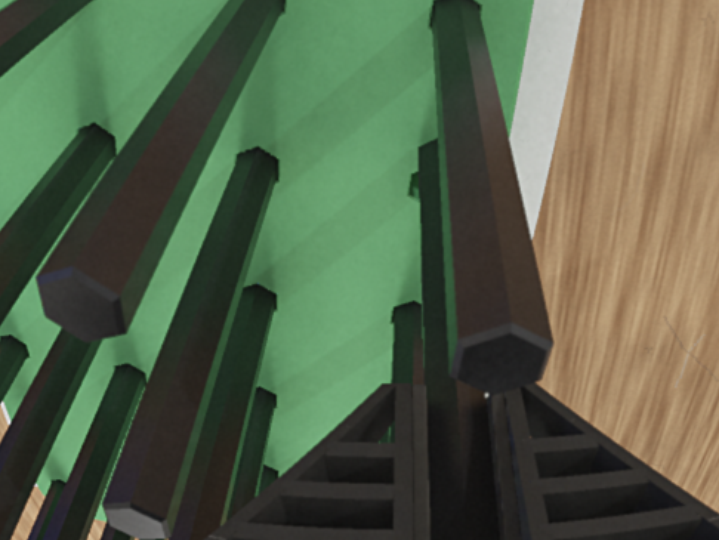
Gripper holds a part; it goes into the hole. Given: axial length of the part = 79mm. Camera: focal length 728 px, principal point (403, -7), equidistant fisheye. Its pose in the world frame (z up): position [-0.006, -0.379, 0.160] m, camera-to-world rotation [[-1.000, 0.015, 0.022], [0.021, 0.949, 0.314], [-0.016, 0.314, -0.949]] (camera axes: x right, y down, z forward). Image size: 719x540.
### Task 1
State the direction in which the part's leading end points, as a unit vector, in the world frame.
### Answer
[0.01, -0.08, -1.00]

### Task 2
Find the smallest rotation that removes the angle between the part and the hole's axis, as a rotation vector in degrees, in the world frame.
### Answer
[4, 1, 0]

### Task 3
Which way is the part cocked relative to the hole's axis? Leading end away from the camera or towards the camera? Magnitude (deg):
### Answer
4° towards

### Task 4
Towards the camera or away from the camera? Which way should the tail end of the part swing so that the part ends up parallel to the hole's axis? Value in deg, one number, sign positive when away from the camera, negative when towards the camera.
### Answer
-4

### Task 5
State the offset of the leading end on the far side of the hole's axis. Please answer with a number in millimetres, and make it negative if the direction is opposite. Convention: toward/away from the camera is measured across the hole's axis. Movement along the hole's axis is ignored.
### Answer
-6.6

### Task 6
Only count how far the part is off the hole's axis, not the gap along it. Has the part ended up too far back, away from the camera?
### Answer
No

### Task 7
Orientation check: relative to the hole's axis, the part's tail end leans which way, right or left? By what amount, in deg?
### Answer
1° right

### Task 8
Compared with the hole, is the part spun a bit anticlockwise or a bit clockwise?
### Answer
anticlockwise

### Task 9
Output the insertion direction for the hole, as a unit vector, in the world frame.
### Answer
[0.00, 0.00, -1.00]

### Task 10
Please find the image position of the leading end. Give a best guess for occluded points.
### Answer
(438, 154)

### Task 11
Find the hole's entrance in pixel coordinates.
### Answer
(431, 186)

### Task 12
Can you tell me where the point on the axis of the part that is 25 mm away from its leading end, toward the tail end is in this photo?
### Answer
(445, 258)

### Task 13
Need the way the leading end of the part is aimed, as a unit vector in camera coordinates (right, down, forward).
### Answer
[0.00, -0.39, 0.92]

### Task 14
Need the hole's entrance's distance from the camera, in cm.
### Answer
12.5 cm

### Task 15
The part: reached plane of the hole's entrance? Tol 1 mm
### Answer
yes

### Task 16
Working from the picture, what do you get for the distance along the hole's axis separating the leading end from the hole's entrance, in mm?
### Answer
0.4

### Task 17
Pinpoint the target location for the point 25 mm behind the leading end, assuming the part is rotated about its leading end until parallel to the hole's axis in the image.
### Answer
(442, 248)

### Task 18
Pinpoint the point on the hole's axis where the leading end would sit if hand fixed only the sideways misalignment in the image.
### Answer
(431, 188)

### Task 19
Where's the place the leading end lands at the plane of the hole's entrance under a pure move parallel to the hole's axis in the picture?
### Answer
(438, 153)
